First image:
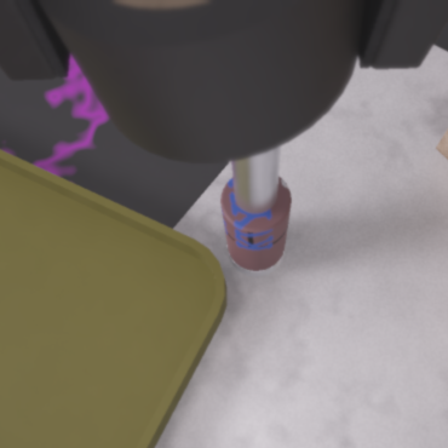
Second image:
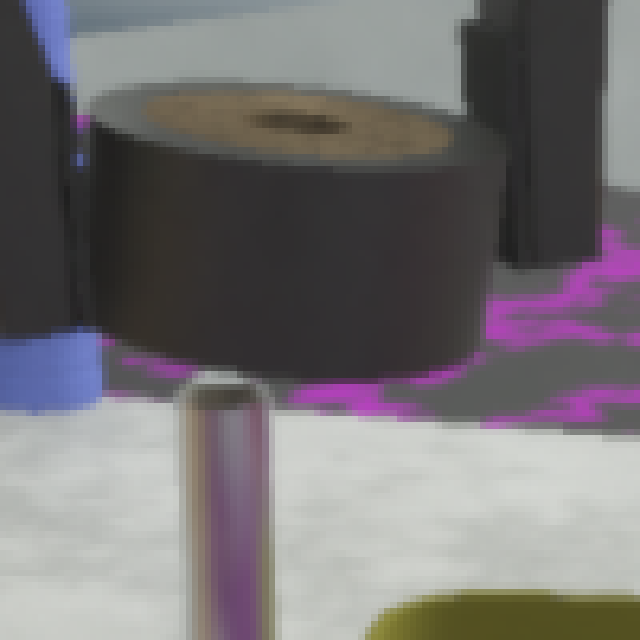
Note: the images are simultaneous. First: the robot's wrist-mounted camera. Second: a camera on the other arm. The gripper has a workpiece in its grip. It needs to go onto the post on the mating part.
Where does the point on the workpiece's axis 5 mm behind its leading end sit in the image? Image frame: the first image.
(218, 28)

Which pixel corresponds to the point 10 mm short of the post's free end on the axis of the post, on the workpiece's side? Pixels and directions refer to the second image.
(218, 281)

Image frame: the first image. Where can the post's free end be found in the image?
(255, 105)

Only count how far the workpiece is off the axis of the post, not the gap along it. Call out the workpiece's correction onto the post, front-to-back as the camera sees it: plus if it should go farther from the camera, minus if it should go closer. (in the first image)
-4.9 mm

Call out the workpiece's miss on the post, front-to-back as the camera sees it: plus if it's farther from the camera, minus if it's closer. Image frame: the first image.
+4.9 mm

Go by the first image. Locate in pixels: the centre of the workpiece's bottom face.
(224, 56)

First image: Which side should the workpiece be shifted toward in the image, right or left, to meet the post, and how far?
Right, 4.7 mm

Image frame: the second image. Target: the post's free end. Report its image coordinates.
(221, 377)

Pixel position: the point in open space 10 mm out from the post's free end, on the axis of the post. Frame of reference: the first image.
(254, 59)

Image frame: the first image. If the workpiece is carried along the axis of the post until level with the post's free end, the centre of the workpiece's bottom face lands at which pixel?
(226, 83)

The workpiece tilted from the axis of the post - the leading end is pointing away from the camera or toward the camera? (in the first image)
toward

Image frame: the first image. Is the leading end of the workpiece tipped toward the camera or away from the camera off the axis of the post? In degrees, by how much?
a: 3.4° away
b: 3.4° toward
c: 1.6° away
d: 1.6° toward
b

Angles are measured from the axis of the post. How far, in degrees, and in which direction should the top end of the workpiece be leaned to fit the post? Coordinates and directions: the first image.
6.3° to the right

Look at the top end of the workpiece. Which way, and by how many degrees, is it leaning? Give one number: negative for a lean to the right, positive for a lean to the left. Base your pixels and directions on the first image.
+6.3°

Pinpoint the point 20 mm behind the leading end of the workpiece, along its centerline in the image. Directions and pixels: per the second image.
(297, 128)

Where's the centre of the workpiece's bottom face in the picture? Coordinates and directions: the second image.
(278, 326)

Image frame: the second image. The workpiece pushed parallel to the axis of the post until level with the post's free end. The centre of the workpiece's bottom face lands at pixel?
(279, 384)

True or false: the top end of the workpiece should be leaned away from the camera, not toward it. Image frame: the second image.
True

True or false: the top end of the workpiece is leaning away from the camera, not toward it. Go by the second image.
False
